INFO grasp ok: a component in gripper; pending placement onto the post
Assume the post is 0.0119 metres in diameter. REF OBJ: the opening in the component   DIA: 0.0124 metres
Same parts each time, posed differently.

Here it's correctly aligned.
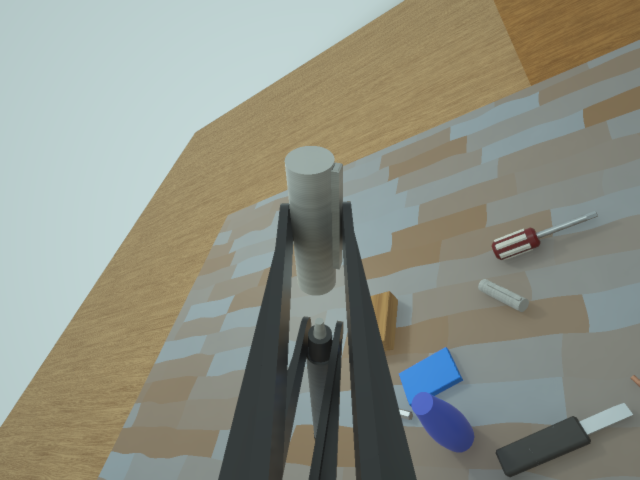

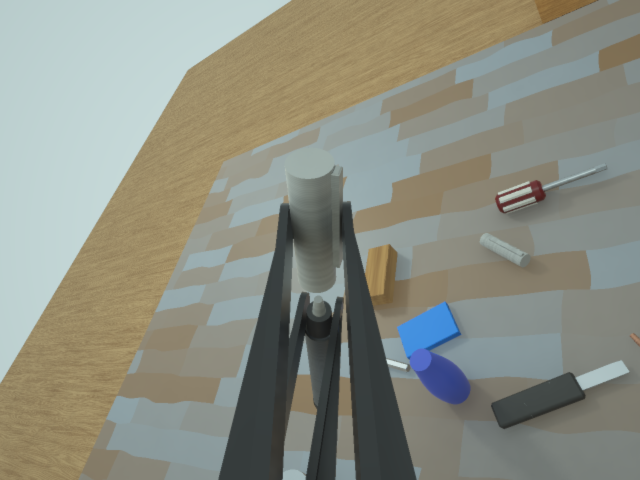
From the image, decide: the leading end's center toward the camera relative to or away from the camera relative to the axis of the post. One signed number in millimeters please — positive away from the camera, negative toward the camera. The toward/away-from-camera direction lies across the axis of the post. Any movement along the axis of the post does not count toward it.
+3
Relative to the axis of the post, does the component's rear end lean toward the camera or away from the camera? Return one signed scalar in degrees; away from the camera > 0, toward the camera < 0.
+4
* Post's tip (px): (318, 299)
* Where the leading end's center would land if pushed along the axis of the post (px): (318, 293)
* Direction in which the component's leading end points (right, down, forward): [0.04, 0.67, 0.74]

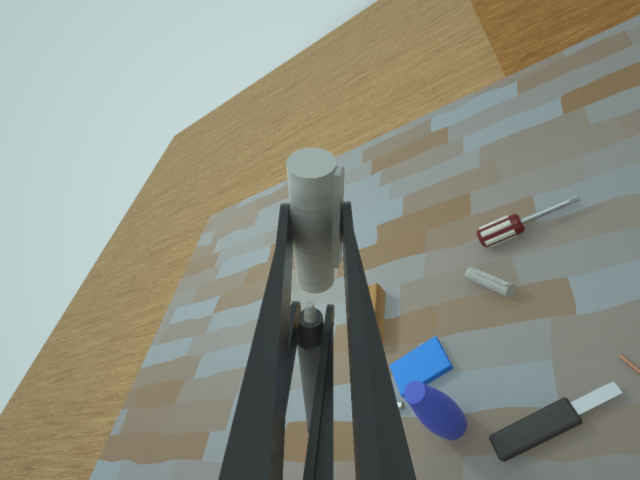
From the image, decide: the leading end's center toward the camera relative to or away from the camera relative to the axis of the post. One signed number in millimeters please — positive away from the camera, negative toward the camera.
0
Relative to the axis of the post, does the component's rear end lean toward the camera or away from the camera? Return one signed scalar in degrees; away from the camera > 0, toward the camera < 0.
-3
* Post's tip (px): (309, 304)
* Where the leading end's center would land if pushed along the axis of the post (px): (317, 303)
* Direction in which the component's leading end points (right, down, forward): [0.01, 0.68, 0.73]

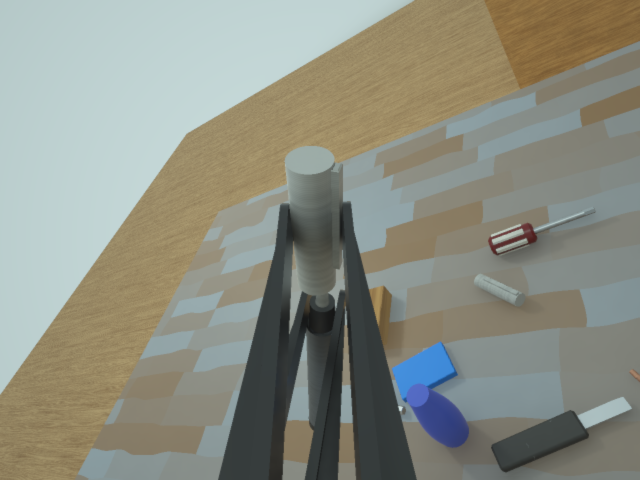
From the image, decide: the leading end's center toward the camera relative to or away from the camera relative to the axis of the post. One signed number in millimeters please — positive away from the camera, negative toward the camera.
-3
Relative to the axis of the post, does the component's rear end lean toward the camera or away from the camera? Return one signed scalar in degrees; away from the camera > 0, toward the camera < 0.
-1
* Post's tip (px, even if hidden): (322, 287)
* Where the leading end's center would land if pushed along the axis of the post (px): (316, 293)
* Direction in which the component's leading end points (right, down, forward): [0.03, 0.71, 0.70]

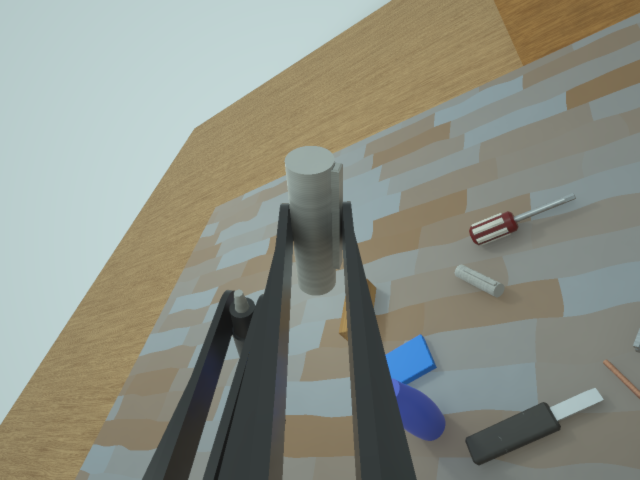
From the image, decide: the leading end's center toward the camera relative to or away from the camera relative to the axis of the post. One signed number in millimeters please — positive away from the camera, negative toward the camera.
-7
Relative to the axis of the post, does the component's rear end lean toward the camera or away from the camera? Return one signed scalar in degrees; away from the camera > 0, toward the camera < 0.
0
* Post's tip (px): (238, 293)
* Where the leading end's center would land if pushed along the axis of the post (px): (317, 292)
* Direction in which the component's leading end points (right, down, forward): [0.03, 0.71, 0.70]

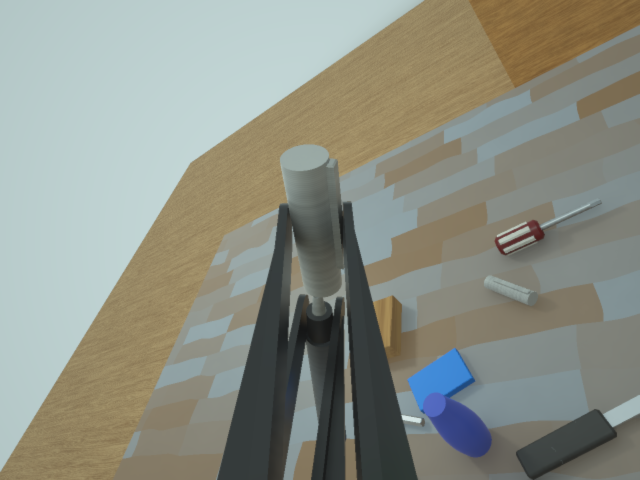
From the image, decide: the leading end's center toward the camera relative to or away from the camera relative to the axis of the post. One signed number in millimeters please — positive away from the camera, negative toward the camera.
+1
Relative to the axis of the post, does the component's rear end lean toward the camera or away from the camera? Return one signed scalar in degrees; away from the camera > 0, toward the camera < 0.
0
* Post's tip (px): (317, 294)
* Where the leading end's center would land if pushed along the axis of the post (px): (323, 292)
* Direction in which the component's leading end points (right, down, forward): [0.10, 0.74, 0.66]

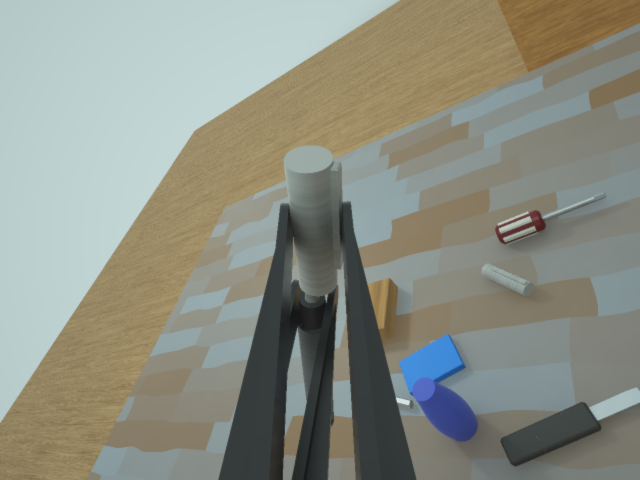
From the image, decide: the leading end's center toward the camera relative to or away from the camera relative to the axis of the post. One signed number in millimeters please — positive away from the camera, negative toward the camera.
0
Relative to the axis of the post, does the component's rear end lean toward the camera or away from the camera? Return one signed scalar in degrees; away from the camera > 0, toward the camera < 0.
+1
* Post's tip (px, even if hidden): (311, 282)
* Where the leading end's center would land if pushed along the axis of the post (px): (318, 282)
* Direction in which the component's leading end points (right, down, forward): [0.05, 0.72, 0.69]

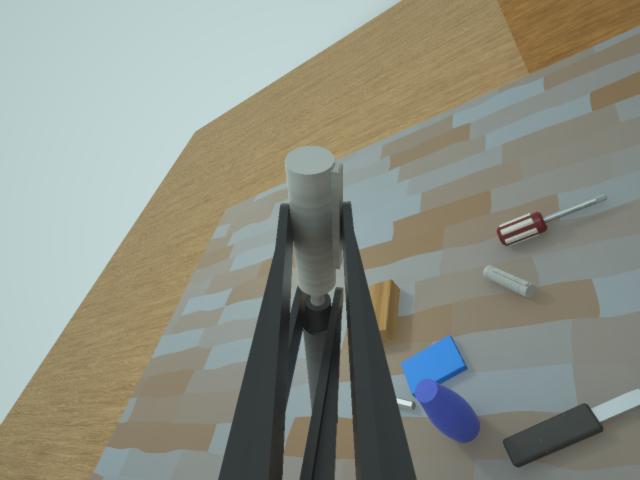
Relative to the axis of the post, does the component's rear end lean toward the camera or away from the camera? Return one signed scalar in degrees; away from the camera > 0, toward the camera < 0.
0
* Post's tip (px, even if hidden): (316, 285)
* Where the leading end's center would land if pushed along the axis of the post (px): (317, 285)
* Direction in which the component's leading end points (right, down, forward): [0.03, 0.71, 0.70]
